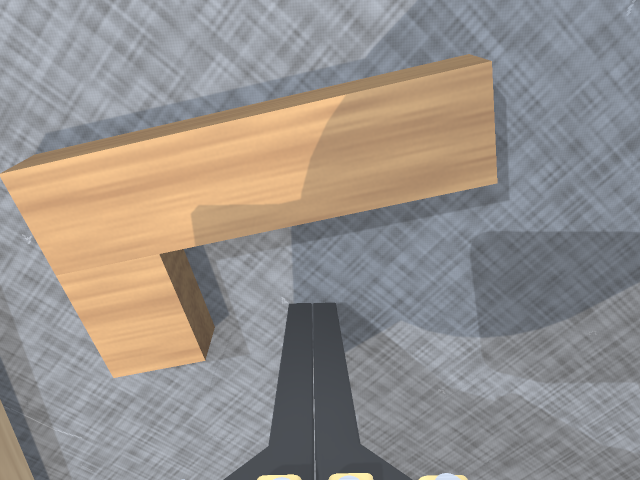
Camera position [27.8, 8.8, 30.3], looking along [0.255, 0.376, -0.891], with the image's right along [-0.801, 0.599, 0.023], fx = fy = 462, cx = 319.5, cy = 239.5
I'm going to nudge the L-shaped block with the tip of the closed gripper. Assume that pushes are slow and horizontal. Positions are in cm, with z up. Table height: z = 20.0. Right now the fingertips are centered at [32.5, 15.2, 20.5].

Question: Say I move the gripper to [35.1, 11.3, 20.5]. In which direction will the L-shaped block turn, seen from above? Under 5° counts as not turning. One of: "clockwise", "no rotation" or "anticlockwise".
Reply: clockwise

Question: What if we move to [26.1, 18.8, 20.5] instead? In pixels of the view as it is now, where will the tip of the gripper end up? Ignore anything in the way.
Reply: [594, 305]

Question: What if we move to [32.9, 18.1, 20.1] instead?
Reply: [359, 398]
